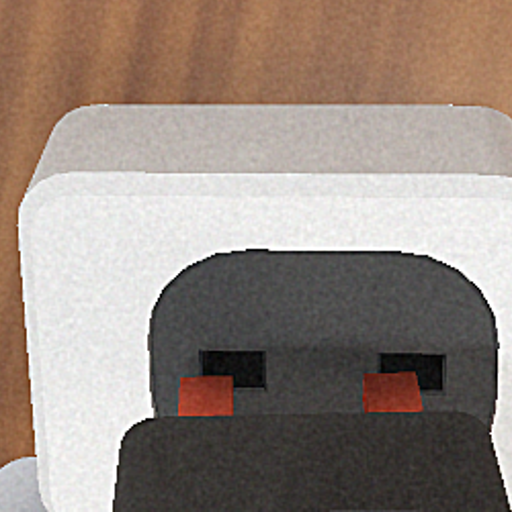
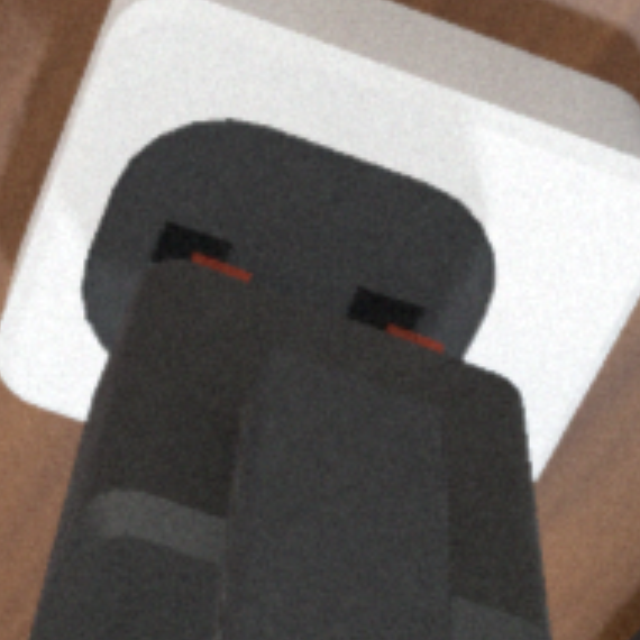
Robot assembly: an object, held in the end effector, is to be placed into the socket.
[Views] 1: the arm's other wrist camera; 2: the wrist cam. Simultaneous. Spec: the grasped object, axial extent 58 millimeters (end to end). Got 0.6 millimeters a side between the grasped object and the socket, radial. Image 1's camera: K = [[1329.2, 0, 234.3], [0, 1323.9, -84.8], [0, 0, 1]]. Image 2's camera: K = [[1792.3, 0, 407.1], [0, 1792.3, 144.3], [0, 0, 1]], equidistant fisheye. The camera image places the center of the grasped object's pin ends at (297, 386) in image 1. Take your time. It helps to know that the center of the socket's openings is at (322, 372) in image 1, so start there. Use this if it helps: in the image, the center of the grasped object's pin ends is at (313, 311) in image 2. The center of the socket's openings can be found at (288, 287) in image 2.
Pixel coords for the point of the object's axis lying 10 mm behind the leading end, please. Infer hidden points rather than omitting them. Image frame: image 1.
(301, 442)

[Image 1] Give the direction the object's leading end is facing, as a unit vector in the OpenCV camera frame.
[0.00, -0.30, 0.95]

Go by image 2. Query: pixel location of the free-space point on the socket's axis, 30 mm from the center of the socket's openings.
(287, 453)

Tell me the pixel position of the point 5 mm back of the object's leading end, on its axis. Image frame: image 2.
(311, 335)

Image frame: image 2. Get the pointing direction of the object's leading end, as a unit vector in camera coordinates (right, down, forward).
[-0.01, -0.41, 0.91]

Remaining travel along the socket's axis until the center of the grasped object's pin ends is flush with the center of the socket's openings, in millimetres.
2.9 mm

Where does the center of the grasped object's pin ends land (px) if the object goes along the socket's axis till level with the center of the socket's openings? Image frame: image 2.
(313, 297)

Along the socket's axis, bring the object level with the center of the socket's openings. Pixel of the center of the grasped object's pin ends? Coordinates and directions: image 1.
(298, 371)

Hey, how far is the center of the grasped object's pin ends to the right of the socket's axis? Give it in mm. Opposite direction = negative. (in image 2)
2.7

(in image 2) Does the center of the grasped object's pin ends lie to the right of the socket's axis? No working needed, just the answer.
Yes

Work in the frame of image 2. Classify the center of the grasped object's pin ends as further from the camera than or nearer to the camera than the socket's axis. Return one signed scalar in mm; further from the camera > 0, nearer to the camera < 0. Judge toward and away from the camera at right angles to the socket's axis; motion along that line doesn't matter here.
1.3

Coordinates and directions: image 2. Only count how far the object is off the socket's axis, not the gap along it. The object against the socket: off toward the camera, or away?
away

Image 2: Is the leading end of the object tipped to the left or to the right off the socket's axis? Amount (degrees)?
3° right

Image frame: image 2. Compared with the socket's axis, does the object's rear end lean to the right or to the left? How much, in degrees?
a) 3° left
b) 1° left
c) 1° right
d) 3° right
a
